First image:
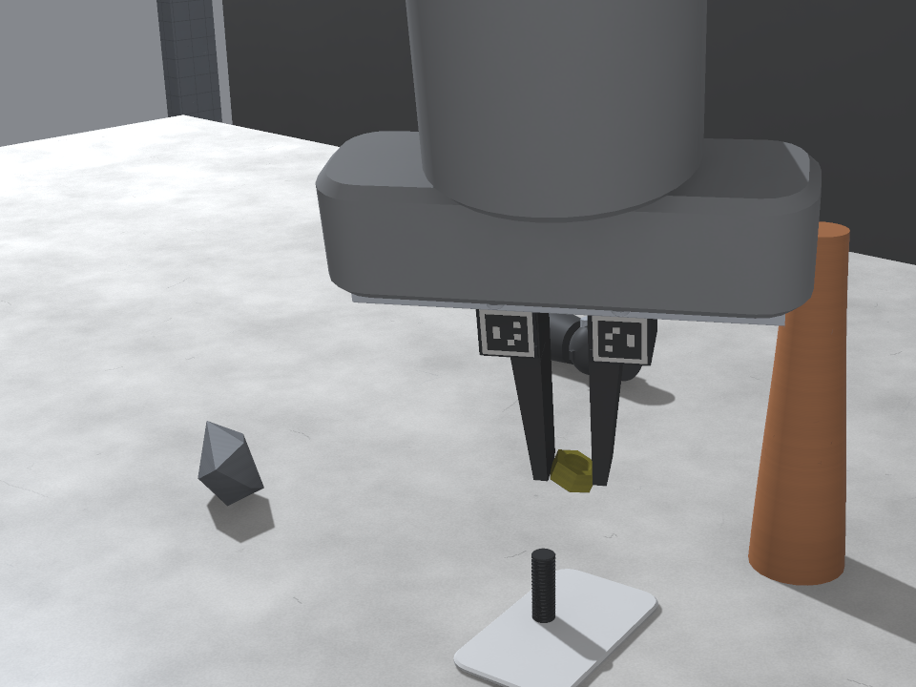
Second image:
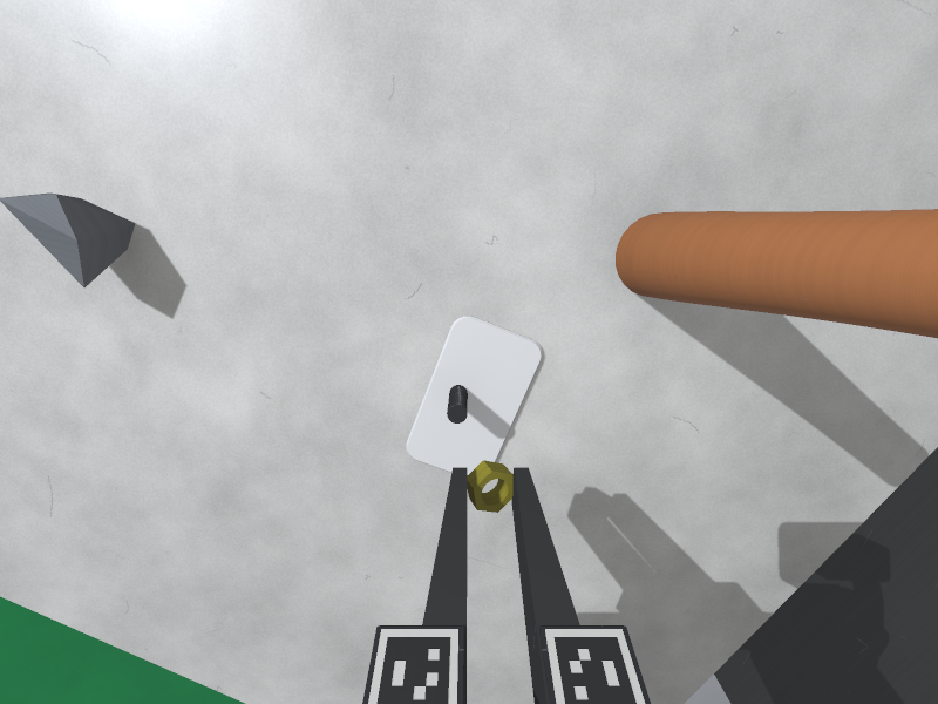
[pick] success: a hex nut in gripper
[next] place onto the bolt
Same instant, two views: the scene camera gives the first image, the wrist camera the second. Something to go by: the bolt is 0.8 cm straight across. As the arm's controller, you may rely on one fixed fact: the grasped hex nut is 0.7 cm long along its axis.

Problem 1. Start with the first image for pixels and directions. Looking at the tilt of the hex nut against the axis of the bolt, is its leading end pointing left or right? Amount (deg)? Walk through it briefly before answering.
Leading end at (569, 480)
10 mm back along its center line: (581, 453)
If it were straight, that would be at (569, 450)
The difference has a component of 11.8 px right
At about 3.31 px/mm, that's 11.8 / 3.31 = 3.6 mm
Its rear end leans asin(3.6 / 10) = 21° that way, so its leading end points left
Answer: 21 deg left
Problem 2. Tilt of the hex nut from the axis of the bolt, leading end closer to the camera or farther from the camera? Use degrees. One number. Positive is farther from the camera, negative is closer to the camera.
5
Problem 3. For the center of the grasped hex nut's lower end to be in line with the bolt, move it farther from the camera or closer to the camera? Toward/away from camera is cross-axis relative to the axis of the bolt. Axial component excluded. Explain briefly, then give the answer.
The first image: leading end at (569, 480), bolt at (543, 553)
The second image: leading end at (485, 480), bolt at (457, 414)
Let g be the gap along the axis, d the offset away from the first image's camera, and s the offset to the right in the first image
s ≈ 8.2 mm
In the first image it looks 22.3 mm out along the axis: 0.87 g + 0.49 d - 0.01 s = 22.3
In the second image it looks 19.6 mm out along the axis: 0.39 g - 0.89 d - 0.22 s = 19.6
Solving: g = 31.5 mm, d = -10.2 mm
Answer: Farther
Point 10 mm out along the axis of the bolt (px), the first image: (543, 526)
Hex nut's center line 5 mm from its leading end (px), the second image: (492, 488)
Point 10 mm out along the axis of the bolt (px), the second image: (456, 425)
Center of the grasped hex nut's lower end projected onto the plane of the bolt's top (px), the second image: (482, 435)
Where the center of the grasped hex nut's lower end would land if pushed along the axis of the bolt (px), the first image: (569, 570)
